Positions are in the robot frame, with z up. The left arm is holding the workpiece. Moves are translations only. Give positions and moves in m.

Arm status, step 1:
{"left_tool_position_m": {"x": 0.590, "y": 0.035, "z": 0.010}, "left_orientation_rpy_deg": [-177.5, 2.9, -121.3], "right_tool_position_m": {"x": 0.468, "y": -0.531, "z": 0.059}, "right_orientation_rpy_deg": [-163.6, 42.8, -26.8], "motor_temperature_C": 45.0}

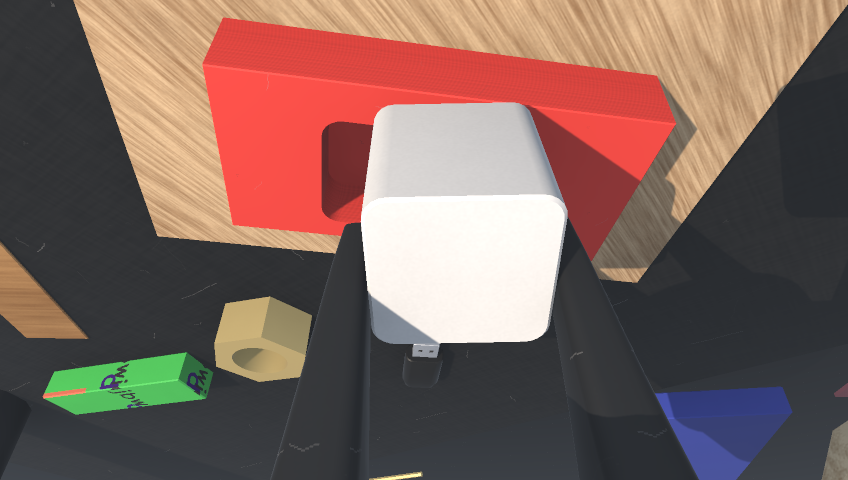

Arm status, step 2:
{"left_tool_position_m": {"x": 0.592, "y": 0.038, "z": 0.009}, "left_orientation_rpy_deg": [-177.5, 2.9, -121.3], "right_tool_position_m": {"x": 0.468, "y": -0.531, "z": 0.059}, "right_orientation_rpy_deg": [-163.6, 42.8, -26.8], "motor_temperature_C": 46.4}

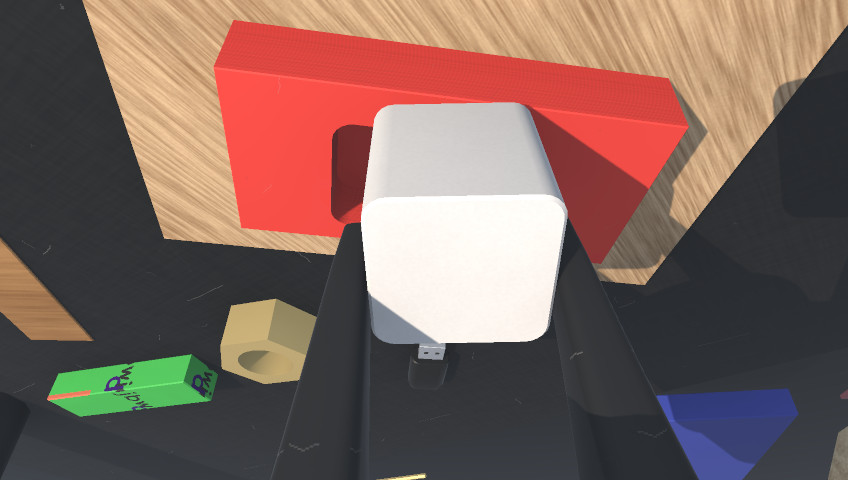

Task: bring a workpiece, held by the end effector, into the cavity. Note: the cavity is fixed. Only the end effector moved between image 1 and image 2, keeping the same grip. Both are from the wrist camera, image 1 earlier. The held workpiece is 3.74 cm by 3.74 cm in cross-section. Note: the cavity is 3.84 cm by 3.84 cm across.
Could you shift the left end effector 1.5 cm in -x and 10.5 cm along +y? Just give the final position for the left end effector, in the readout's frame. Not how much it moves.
{"x": 0.577, "y": 0.143, "z": 0.009}
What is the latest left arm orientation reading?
[-177.5, 2.9, -121.3]
